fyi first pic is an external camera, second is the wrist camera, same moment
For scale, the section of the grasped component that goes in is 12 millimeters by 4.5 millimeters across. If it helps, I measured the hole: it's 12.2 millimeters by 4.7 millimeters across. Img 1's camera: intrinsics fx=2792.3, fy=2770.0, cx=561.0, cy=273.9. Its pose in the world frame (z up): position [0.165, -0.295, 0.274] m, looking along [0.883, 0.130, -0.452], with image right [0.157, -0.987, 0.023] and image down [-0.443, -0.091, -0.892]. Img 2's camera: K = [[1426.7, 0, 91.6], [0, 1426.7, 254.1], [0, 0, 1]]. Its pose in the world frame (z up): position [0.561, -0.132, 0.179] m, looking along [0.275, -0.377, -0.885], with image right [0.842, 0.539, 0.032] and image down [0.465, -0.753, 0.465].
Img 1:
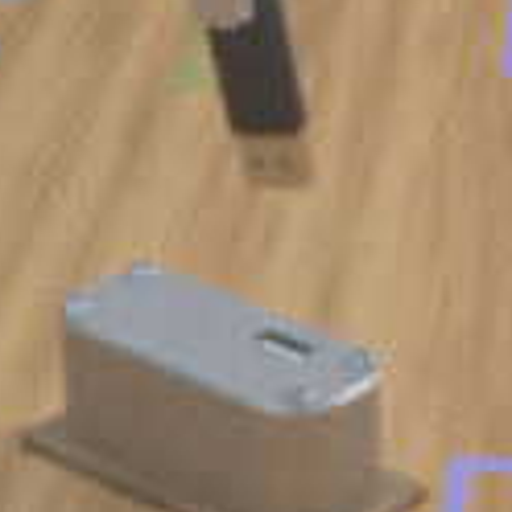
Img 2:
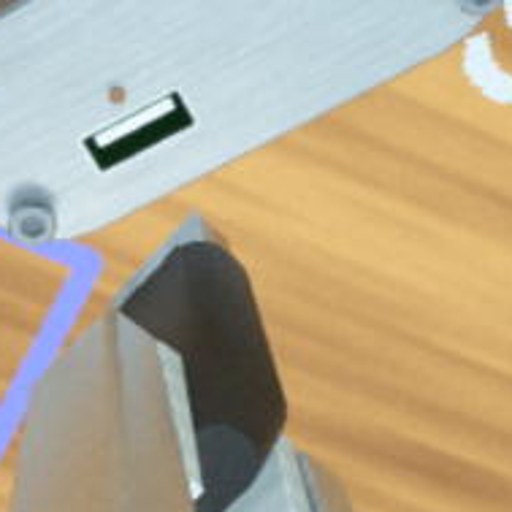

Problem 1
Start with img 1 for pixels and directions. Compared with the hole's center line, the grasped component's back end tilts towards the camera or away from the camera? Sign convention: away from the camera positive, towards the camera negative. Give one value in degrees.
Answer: -6
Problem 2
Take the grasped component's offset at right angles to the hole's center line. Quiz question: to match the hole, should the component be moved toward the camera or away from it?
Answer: Toward it
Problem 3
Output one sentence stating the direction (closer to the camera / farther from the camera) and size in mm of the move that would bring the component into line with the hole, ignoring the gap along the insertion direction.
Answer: Move it 0.9 mm closer to the camera.
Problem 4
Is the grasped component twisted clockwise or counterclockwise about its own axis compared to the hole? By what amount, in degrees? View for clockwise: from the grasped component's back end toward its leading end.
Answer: Counterclockwise, 19 degrees
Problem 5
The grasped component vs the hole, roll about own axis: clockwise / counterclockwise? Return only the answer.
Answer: Counterclockwise
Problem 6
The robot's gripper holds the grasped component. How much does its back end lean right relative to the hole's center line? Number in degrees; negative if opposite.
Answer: -10
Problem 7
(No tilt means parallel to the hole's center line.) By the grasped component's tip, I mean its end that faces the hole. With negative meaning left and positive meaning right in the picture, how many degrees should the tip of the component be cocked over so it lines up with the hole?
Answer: -10°
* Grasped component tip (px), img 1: (281, 183)
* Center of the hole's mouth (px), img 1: (284, 344)
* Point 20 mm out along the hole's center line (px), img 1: (282, 247)
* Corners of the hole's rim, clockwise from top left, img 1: (251, 338), (268, 329), (318, 349), (301, 359)
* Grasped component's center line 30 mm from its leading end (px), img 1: (248, 37)
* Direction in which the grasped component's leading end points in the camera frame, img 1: [0.14, 0.82, 0.55]
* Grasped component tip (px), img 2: (168, 271)
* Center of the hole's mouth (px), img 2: (138, 131)
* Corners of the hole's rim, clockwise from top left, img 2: (81, 140), (176, 89), (196, 123), (101, 172)
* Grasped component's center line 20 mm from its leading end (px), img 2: (177, 346)
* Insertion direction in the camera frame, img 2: [-0.03, -0.47, 0.88]
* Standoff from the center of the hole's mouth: 32.4 mm
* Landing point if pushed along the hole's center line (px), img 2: (145, 135)
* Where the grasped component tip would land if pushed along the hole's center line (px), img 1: (285, 341)
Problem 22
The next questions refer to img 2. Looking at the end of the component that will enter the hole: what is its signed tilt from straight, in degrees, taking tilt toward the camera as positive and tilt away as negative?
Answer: -11°
